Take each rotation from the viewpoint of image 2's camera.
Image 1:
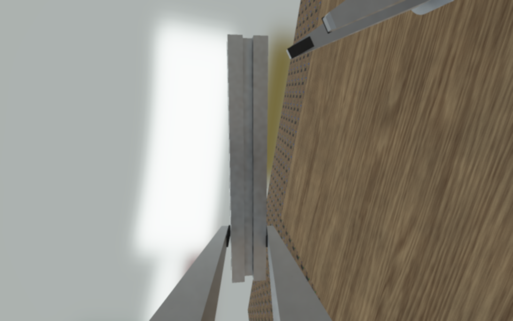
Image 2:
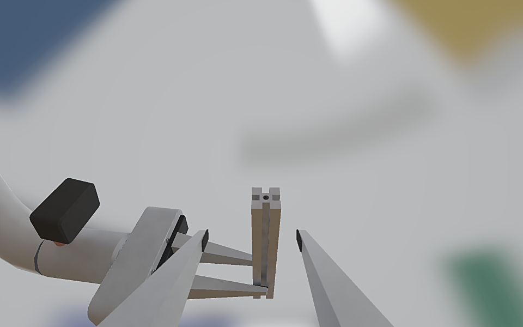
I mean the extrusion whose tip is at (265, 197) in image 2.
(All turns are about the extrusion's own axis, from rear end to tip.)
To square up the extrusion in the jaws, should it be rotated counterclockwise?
No
